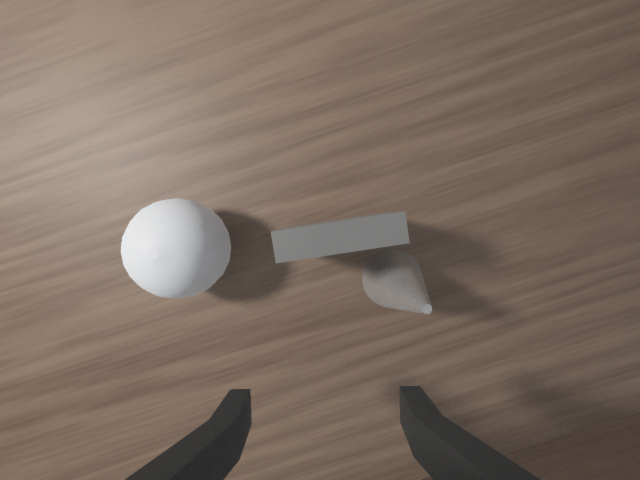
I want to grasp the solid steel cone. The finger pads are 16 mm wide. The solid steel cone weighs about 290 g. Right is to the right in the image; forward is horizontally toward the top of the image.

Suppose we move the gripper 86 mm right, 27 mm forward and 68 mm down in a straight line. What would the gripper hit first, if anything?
The solid steel cone
